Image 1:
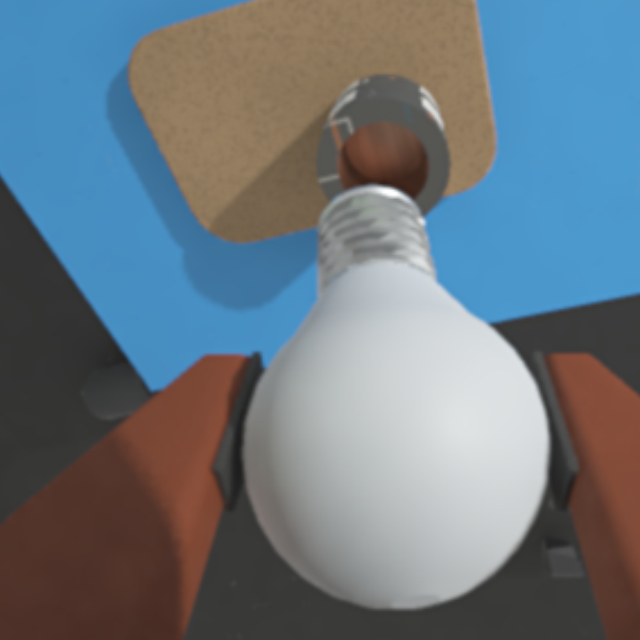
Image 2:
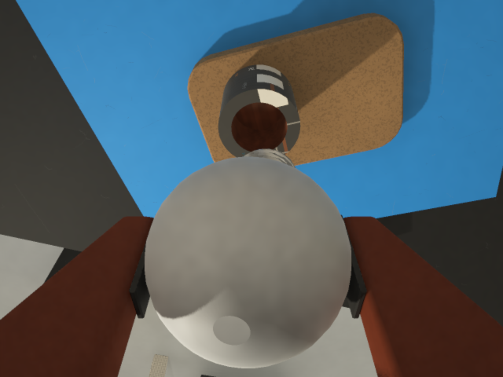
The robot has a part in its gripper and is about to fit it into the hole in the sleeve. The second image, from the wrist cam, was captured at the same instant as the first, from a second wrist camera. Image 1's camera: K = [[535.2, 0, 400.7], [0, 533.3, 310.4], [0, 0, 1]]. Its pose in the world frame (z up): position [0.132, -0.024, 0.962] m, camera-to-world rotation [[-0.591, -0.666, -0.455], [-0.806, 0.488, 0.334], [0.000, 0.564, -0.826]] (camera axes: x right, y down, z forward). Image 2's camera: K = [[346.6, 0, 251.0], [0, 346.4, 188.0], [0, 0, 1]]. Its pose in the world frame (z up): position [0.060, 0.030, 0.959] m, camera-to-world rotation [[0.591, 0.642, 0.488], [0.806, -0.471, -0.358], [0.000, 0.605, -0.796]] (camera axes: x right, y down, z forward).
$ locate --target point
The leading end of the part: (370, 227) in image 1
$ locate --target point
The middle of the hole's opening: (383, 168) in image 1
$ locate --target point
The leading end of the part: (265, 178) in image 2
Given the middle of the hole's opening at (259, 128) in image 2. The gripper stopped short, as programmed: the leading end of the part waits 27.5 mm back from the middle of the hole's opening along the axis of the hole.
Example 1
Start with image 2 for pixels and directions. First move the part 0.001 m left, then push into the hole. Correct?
Not yet. Tilt the part's rear end 5.9° right and 15.2° away from the camera, pivoting on its leading end. Then make that move, and push it straight in.
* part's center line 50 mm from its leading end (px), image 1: (411, 562)
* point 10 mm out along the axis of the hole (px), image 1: (381, 187)
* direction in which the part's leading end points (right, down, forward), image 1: [-0.12, -0.75, 0.65]
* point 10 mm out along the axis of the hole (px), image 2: (259, 144)
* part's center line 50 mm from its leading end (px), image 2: (236, 311)
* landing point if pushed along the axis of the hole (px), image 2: (263, 129)
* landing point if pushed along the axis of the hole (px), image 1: (376, 167)

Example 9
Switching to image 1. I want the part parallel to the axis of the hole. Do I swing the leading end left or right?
right

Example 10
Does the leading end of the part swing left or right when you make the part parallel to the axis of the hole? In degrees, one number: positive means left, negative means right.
-8.4
